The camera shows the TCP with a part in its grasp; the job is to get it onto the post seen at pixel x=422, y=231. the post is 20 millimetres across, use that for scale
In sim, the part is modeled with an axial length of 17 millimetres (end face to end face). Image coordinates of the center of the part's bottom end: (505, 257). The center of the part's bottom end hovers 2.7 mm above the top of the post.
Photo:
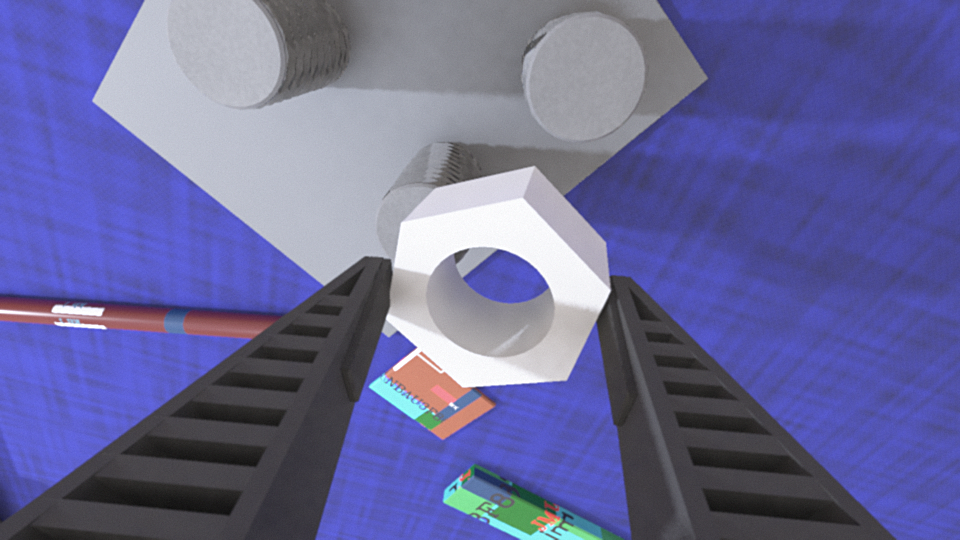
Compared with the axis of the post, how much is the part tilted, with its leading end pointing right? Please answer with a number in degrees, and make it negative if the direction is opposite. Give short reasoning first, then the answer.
Leading end at (505, 257)
10 mm back along its center line: (496, 283)
If it were straight, that would be at (505, 284)
The difference has a component of 8.6 px left
At about 5.83 px/mm, that's 8.6 / 5.83 = 1.5 mm
Its tail end leans asin(1.5 / 10) = 9° that way, so its leading end points right
Final answer: 9
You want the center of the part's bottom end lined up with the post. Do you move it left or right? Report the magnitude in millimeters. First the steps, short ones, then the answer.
Leading end at (505, 257), post at (422, 231)
Gap along the axis ≈ 2.7 mm
Pushed straight on, it lands at (505, 251)
Its miss has a component of 85.4 px right
Scale that way ≈ 5.13 px/mm
Offset = 85.4 / 5.13 = 16.6 mm
Final answer: 16.6 mm left
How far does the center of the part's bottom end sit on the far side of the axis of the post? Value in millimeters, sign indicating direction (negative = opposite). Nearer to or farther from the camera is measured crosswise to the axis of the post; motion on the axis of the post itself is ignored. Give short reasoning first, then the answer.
Leading end at (505, 257), post at (422, 231)
Gap along the axis ≈ 2.7 mm
Pushed straight on, it lands at (505, 251)
Its miss has a component of 1.3 px away from the camera
Scale that way ≈ 4.61 px/mm
Offset = 1.3 / 4.61 = 0.3 mm
Final answer: 0.3
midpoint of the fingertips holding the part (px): (494, 282)
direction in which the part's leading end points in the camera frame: [0.21, -0.47, 0.86]
